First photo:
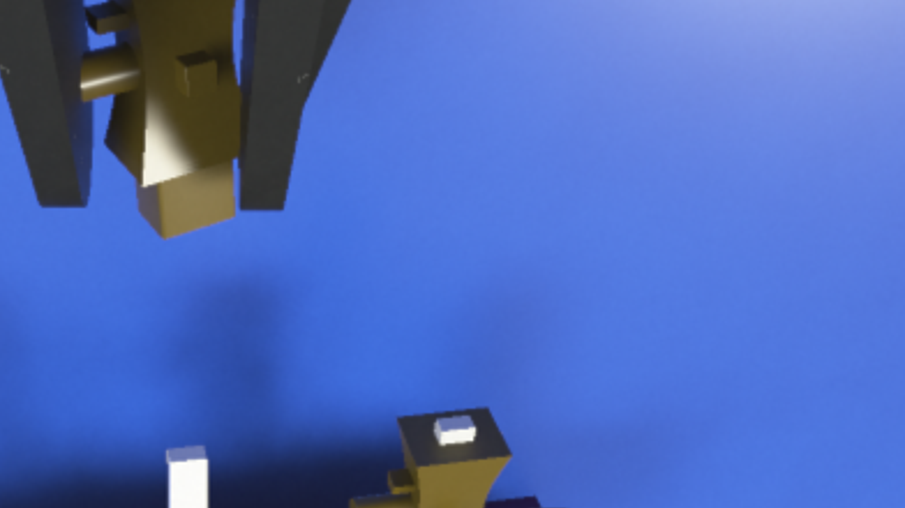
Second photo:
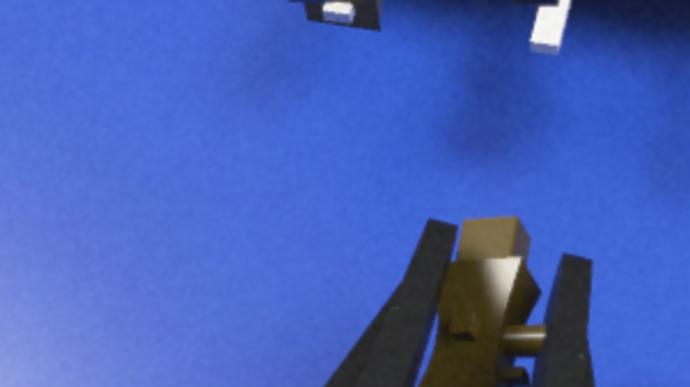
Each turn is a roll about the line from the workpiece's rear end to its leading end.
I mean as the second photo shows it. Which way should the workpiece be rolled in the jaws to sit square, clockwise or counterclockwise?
Clockwise

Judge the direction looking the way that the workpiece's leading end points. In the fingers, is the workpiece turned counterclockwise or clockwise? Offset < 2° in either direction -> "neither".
Counterclockwise

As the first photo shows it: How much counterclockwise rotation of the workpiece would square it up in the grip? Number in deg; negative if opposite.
-27

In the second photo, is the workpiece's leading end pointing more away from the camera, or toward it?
Away
